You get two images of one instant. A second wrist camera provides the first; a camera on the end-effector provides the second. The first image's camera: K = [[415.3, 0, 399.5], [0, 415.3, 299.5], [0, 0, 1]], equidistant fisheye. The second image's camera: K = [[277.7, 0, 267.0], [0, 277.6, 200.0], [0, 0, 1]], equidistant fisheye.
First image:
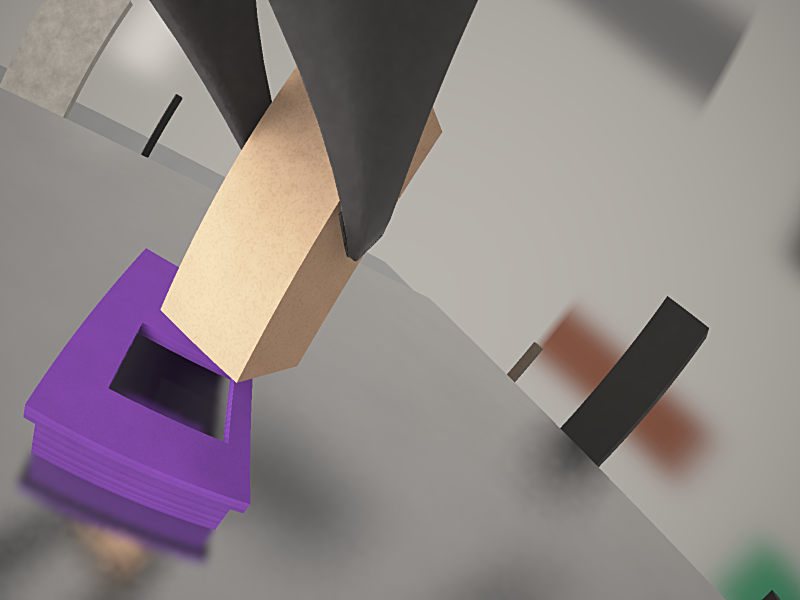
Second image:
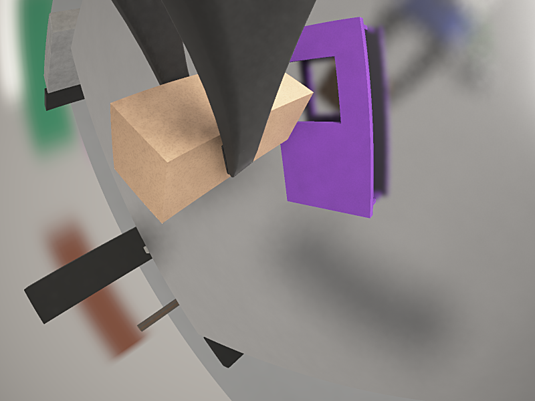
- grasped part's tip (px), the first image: (231, 340)
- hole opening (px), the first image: (179, 378)
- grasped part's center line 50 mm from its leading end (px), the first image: (300, 213)
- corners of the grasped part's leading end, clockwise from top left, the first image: (160, 309), (228, 309), (297, 366), (236, 382)
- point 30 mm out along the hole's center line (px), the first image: (213, 315)
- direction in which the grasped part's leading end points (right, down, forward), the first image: [-0.53, 0.84, 0.12]
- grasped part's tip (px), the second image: (276, 99)
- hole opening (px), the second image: (308, 91)
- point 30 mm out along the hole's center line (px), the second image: (282, 96)
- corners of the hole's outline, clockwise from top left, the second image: (278, 63), (334, 55), (341, 123), (286, 122)
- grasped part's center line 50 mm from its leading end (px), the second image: (220, 123)
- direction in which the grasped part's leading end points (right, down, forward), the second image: [0.58, -0.49, 0.65]
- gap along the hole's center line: 23 mm
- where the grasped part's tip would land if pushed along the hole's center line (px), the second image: (296, 95)
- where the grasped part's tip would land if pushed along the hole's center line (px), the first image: (204, 386)
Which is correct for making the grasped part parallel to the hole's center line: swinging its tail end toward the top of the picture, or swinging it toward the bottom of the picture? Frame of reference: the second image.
up
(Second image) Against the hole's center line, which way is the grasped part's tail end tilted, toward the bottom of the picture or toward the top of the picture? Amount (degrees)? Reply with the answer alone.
down, 6°
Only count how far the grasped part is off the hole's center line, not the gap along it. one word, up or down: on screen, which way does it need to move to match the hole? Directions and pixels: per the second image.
up
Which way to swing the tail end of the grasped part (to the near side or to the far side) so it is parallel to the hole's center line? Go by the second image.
far side
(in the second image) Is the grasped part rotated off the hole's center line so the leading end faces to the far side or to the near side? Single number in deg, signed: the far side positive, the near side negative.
2
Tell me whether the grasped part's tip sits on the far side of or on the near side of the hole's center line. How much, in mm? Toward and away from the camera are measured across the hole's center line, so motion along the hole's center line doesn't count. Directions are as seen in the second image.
far side, 10 mm
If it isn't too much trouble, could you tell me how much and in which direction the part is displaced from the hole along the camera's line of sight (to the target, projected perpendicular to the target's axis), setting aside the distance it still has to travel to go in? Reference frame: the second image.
10 mm away from the camera
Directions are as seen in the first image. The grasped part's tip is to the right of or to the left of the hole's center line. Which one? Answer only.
right
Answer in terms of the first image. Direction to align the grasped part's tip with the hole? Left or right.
left
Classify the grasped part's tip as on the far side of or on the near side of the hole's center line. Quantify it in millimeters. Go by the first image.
far side, 4 mm
